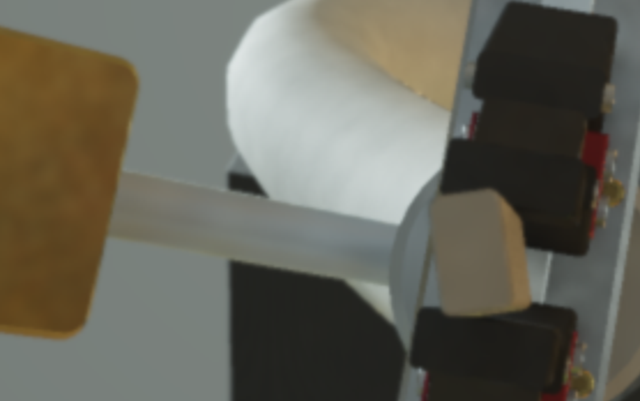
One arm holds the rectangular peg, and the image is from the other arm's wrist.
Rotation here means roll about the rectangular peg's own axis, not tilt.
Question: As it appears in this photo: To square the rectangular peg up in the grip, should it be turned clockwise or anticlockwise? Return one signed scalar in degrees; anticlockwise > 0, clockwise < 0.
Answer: -18
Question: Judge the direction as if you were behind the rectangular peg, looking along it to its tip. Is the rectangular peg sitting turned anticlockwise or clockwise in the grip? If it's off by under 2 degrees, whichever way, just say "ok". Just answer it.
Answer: clockwise
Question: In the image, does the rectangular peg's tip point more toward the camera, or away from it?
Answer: toward
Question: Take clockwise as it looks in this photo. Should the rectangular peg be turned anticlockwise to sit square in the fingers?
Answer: no
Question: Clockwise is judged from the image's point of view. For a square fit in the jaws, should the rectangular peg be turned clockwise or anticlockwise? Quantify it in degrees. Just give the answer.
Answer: clockwise, 18 degrees
